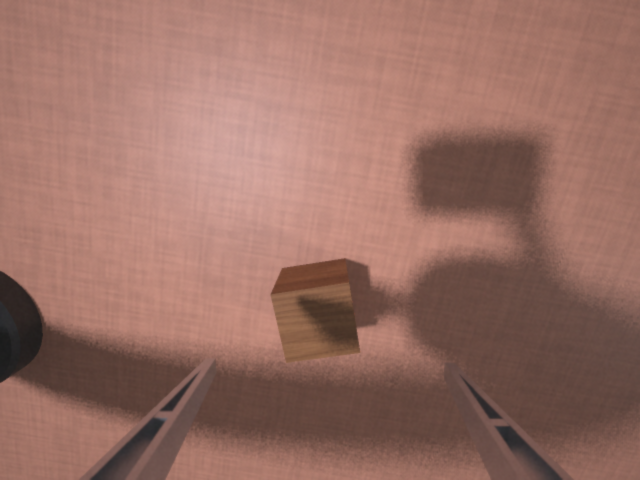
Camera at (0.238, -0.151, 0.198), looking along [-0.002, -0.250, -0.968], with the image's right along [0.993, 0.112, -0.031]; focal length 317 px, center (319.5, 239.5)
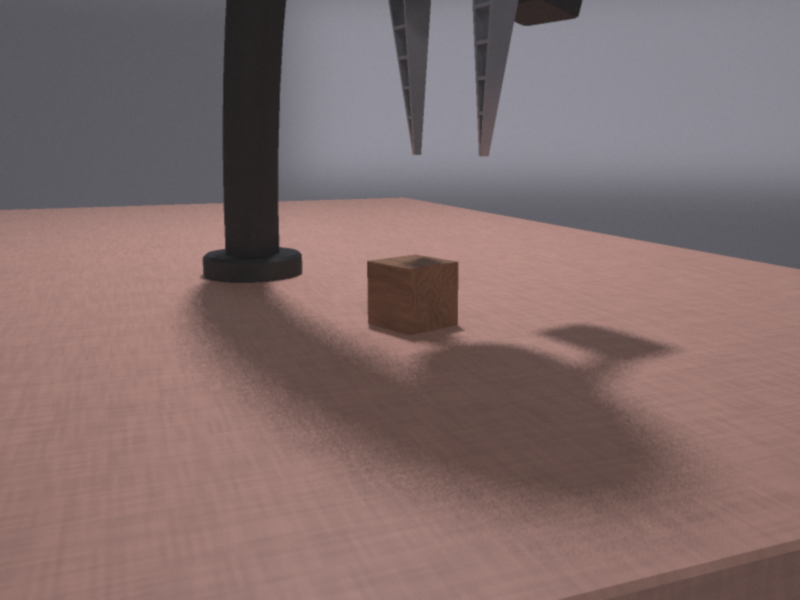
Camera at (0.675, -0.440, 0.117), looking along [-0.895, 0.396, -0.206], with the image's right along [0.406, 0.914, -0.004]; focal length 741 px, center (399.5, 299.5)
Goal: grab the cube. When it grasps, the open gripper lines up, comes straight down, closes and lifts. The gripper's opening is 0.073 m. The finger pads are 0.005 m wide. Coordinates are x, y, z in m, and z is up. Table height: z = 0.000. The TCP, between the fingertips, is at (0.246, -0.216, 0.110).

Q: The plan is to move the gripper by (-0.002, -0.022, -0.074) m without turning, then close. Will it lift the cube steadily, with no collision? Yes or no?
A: Yes
